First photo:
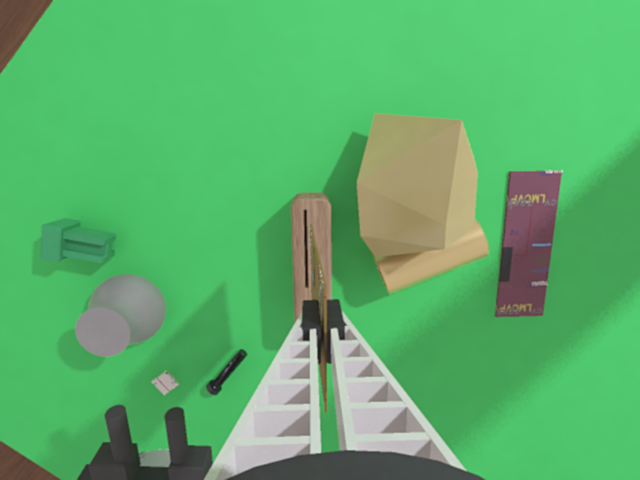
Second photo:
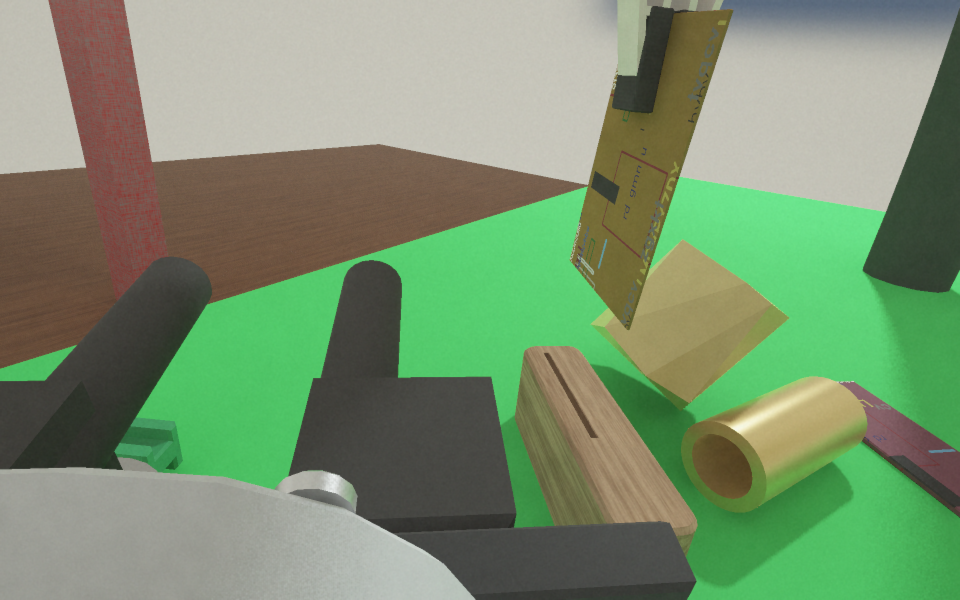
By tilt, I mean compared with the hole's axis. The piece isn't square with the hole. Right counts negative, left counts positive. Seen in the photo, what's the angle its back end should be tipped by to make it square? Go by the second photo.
4°

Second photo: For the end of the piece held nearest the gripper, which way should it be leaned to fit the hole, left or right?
left

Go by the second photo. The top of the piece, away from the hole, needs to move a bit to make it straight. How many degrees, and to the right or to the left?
4° to the left

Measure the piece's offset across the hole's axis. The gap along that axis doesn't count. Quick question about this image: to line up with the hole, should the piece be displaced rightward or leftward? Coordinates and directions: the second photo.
It should be displaced leftward.

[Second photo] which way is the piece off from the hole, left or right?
right

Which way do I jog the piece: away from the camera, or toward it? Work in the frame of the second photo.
toward
